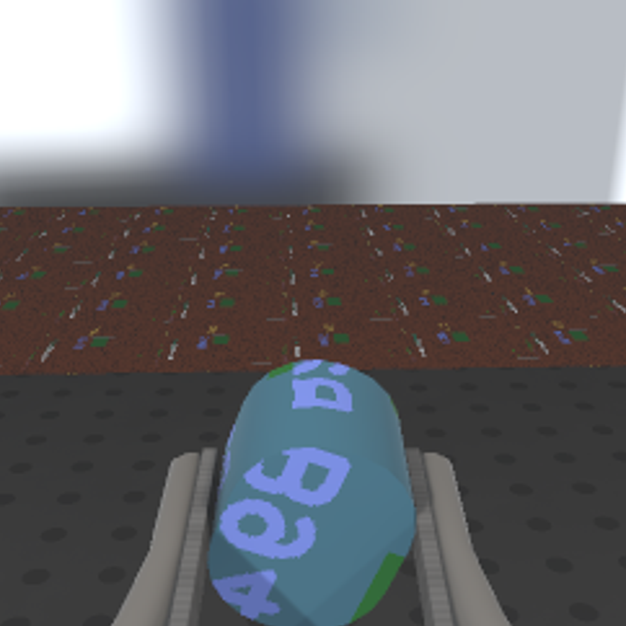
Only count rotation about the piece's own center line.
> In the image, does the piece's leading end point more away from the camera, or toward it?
Away

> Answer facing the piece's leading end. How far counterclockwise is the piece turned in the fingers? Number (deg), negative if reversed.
21

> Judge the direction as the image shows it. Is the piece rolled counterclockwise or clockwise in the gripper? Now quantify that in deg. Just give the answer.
21 deg clockwise

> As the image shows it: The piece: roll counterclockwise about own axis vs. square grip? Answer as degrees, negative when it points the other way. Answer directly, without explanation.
-21
